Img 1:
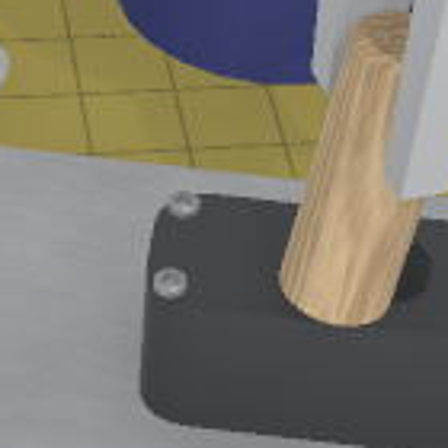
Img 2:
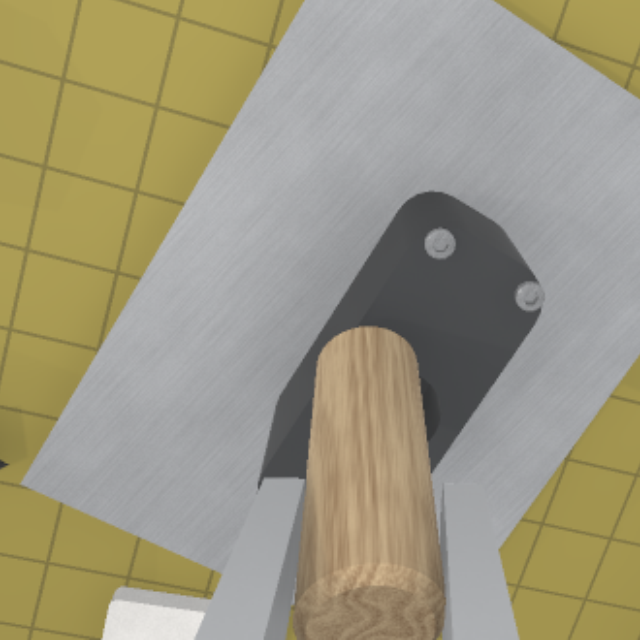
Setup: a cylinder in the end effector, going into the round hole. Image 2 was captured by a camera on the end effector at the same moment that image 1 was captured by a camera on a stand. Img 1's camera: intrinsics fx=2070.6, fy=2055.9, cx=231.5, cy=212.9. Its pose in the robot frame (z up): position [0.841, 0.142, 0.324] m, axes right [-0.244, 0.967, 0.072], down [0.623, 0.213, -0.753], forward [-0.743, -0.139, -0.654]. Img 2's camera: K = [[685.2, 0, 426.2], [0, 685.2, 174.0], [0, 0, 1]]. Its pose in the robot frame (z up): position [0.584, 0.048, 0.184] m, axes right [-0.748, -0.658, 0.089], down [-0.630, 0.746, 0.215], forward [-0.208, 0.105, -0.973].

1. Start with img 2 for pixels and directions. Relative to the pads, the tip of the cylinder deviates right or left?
left

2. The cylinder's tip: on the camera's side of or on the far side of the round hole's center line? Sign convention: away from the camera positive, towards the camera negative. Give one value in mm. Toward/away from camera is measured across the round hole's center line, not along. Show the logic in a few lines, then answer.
Img 2: tip at (367, 363), round hole at (392, 414)
Img 1: tip at (332, 295), round hole at (378, 265)
Let g be the gap along the axis, d the offset away from img 2's camera, and s the offset to the right in img 2
s ≈ -5.3 mm
In img 2 it looks -11.6 mm out along the axis: 0.53 g + 0.85 d + 0.02 s = -11.6
In img 1 it looks -7.5 mm out along the axis: 0.75 g + 0.41 d + 0.53 s = -7.5
Solving: g = 1.7 mm, d = -14.6 mm
=> -14.6

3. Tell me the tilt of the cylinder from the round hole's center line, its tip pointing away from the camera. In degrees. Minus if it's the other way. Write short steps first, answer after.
If it were straight, the cylinder would be seen about 28° from end-on
It's seen about 37° from end-on
Its tail end leans 37 - 28 = 9° away from the camera, so its tip points towards the camera
=> -9
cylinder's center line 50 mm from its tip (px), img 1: (396, 95)
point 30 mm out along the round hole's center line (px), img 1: (396, 155)
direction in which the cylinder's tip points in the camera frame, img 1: [-0.21, 0.78, 0.58]
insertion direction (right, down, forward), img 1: [-0.07, 0.75, 0.65]
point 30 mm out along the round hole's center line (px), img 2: (398, 498)
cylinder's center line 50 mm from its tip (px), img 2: (370, 553)
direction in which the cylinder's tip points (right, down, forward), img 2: [-0.09, -0.37, 0.93]
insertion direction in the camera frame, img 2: [-0.09, -0.22, 0.97]
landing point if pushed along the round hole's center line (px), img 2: (367, 360)
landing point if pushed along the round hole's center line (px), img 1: (331, 301)

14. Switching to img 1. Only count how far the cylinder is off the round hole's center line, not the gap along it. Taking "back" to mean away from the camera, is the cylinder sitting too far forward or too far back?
too far forward

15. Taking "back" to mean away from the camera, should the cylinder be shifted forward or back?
back
